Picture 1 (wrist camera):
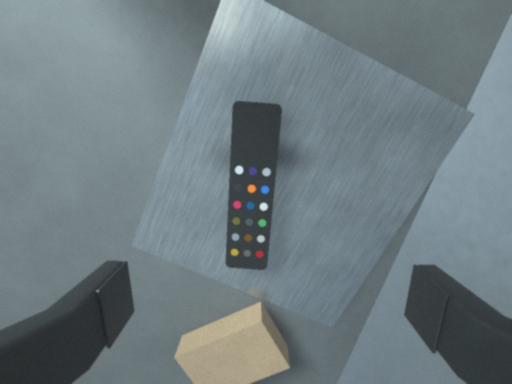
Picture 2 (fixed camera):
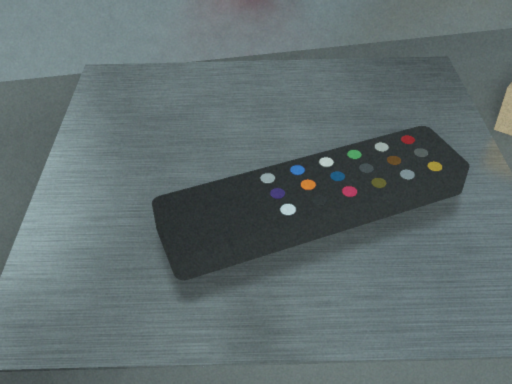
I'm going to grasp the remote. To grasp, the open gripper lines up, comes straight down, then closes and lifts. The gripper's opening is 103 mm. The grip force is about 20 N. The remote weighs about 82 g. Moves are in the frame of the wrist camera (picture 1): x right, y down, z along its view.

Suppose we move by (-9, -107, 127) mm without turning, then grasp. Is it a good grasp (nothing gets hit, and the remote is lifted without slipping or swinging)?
Yes

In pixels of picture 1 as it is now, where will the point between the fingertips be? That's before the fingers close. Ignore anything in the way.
(251, 109)

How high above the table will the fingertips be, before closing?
4 mm
